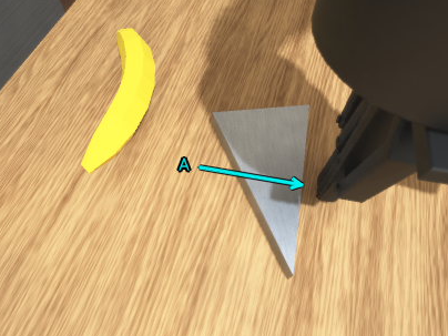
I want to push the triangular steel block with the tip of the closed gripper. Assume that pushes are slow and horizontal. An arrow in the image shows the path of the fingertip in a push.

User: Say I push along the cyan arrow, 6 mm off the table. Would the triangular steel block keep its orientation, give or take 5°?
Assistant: No
